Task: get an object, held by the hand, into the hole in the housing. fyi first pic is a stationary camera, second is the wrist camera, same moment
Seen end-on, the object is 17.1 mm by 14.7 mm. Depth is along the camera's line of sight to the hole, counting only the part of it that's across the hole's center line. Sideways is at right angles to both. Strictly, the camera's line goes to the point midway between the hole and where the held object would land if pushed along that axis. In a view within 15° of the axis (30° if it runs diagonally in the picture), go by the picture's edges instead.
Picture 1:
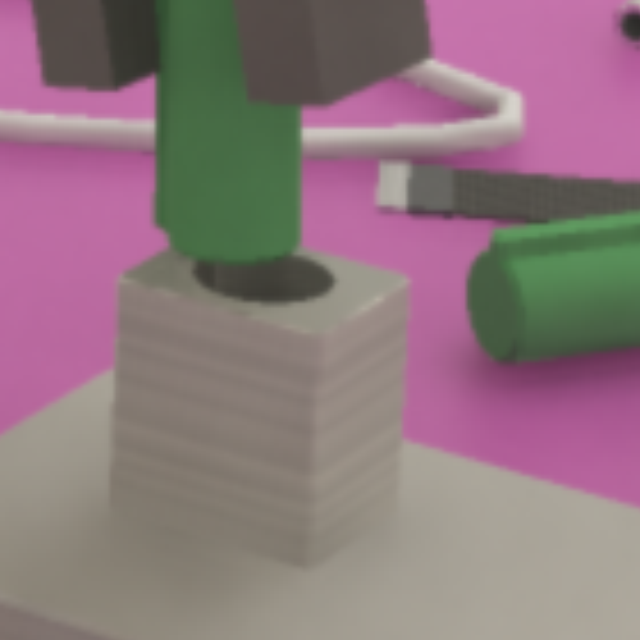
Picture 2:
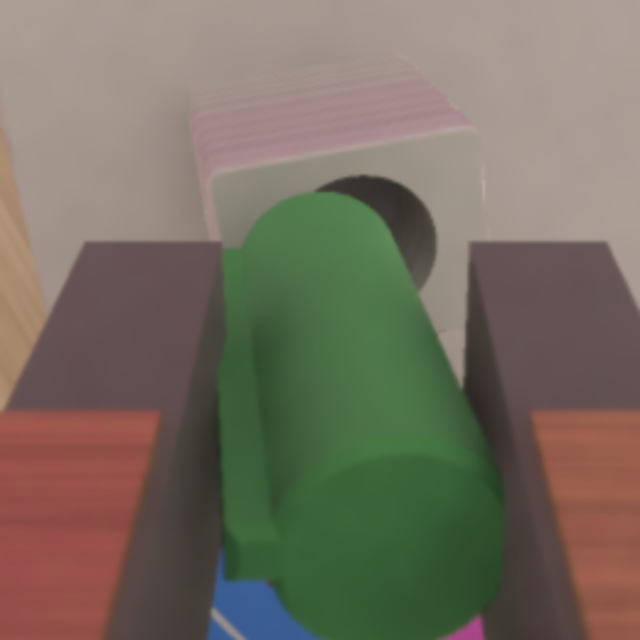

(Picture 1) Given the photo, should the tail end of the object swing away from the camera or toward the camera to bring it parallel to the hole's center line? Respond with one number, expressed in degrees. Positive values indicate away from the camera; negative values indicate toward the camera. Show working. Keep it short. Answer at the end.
Tip at (233, 246)
20 mm back along its center line: (234, 72)
If it were straight, that would be at (240, 77)
The difference has a component of 5.0 px away from the camera
At about 3.09 px/mm, that's 5.0 / 3.09 = 1.6 mm
Its tail end leans asin(1.6 / 20) = 5° that way, so its tip points toward the camera
So: -5
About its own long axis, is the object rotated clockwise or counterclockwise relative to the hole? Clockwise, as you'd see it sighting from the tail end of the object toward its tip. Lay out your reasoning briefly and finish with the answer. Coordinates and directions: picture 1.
Across its tip, its midline runs from (178, 232) to (288, 261)
Matched to the hole, that would run from (171, 234) to (295, 259)
So it's rolled about 10° clockwise
So: Clockwise
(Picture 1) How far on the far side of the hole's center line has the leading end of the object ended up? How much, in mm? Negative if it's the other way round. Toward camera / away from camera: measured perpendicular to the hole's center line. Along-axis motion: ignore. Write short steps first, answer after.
Picture 1: tip at (233, 246), hole at (263, 276)
Picture 2: tip at (317, 264), hole at (358, 252)
Let g be the gap along the axis, d the offset away from picture 1's camera, and s the offset to the right in picture 1
s ≈ -3.5 mm
In picture 1 it looks 3.0 mm out along the axis: 0.93 g + 0.38 d = 3.0
In picture 2 it looks -0.7 mm out along the axis: 0.45 g - 0.88 d - 0.16 s = -0.7
Solving: g = 2.2 mm, d = 2.5 mm
So: +2.5
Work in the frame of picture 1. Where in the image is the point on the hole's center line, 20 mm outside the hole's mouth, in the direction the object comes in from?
(271, 106)
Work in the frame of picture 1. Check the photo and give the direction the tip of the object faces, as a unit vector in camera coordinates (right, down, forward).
[0.02, 0.99, 0.16]
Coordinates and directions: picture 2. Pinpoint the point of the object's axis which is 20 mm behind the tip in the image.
(343, 362)
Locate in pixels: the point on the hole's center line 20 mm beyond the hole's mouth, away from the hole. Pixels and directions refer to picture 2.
(410, 353)
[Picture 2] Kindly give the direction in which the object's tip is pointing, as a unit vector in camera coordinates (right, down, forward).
[-0.12, -0.31, 0.94]
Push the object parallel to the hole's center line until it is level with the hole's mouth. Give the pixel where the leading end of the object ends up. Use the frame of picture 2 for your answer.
(313, 254)
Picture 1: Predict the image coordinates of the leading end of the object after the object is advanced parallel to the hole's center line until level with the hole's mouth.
(232, 265)
